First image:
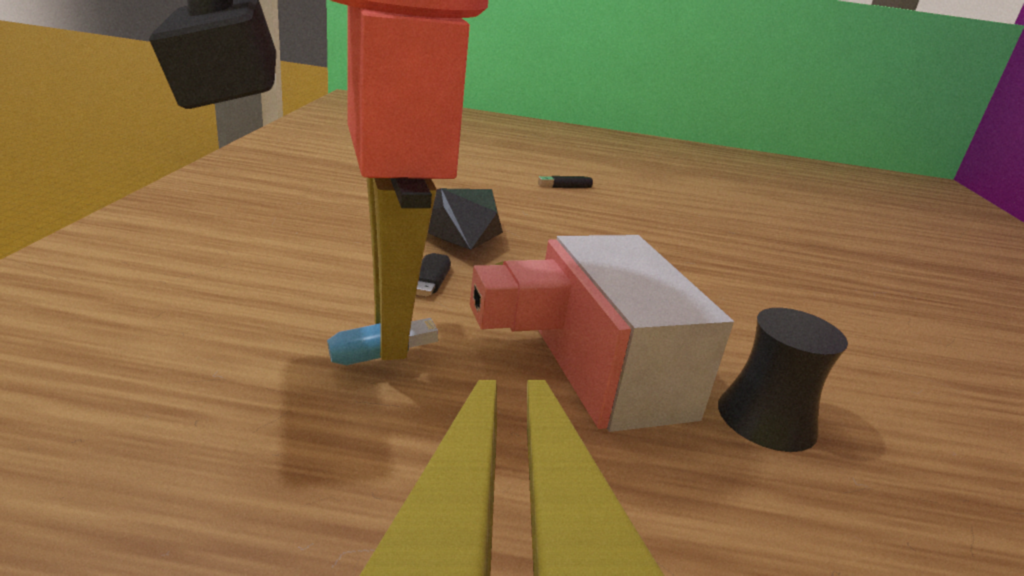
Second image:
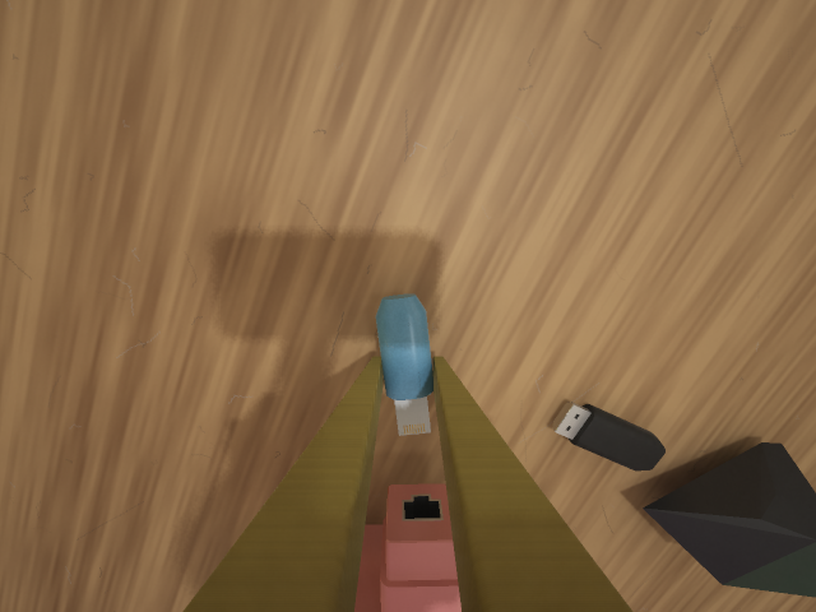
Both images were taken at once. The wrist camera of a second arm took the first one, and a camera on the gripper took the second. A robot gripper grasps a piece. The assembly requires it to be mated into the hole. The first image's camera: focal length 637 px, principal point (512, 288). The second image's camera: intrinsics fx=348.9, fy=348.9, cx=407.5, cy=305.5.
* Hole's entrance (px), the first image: (477, 297)
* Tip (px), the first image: (434, 329)
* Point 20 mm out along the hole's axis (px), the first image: (436, 298)
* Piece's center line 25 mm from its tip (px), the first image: (383, 340)
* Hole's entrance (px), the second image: (422, 509)
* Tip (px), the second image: (414, 429)
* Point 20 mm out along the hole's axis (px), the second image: (422, 460)
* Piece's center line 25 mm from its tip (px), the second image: (407, 365)
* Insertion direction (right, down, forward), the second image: [0.00, 0.96, 0.28]
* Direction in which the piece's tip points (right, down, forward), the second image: [0.11, 0.98, 0.18]
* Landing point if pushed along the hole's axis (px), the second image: (414, 475)
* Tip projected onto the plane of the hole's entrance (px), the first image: (475, 327)
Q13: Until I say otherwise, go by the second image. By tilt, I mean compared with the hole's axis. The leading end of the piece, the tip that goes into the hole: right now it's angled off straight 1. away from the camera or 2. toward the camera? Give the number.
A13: 2
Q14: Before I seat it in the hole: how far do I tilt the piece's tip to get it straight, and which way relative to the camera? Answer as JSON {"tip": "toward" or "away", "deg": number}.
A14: {"tip": "away", "deg": 5}
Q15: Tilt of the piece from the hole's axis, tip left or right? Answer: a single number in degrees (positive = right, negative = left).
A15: 7
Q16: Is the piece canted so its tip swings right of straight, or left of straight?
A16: Right
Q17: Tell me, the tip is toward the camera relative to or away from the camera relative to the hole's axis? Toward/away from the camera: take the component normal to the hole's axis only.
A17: Away
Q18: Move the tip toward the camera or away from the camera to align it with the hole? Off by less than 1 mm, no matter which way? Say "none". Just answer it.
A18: Toward
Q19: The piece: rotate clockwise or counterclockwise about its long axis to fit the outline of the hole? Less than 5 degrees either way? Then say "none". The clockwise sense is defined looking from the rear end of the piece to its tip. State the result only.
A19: none
